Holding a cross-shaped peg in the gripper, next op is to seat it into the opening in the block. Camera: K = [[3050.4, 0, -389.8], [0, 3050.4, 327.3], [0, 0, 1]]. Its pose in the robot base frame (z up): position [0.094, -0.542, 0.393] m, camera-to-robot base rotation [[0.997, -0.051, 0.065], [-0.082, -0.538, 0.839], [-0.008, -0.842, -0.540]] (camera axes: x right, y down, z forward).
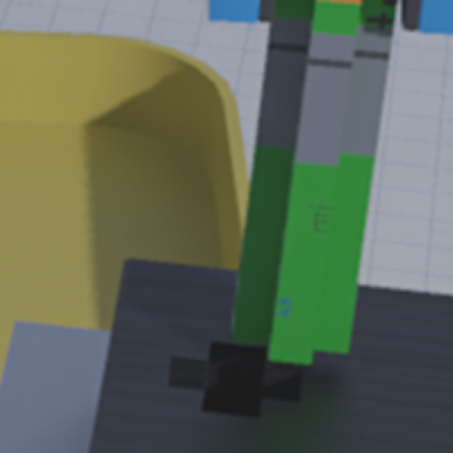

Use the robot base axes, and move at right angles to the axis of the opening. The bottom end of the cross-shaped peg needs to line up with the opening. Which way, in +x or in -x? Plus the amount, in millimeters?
7.5 mm -x
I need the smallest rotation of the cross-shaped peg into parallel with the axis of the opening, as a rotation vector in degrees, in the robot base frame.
[8, -3, 0]
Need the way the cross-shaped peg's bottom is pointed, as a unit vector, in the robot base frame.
[-0.05, -0.15, -0.99]
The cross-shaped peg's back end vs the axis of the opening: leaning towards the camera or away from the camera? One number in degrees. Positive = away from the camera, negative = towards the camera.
9
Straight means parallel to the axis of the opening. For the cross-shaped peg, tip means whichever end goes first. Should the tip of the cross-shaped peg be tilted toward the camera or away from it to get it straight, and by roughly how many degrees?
Away from the camera, 9°
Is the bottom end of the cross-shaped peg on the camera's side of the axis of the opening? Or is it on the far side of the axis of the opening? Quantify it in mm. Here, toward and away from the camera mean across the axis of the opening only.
6.3 mm to the far side
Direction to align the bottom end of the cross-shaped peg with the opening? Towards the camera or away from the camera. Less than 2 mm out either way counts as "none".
towards
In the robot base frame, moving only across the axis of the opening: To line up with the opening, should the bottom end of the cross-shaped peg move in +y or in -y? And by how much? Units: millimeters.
4.1 mm -y
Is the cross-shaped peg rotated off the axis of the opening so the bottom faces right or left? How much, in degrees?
0°
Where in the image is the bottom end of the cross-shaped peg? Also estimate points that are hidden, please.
(289, 339)
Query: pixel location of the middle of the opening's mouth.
(234, 379)
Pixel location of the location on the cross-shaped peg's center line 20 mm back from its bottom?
(309, 185)
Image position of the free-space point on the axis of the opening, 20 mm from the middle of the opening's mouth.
(252, 237)
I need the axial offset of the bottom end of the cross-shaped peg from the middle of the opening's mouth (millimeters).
2.7
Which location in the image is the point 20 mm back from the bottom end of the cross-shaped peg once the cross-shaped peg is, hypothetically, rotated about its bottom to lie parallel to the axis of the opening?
(308, 196)
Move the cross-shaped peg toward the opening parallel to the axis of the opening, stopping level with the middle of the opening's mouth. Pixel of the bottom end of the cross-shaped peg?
(286, 357)
